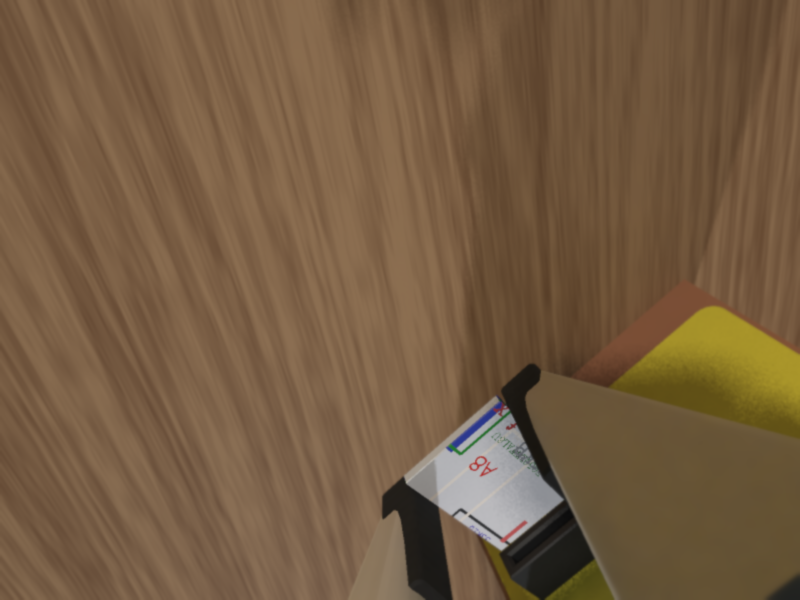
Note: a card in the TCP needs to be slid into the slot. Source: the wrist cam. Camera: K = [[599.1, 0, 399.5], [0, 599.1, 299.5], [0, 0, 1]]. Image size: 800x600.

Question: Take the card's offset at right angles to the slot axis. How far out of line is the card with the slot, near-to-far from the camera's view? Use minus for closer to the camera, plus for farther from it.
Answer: -4.7 mm

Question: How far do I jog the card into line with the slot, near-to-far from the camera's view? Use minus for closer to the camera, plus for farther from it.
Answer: +4.7 mm
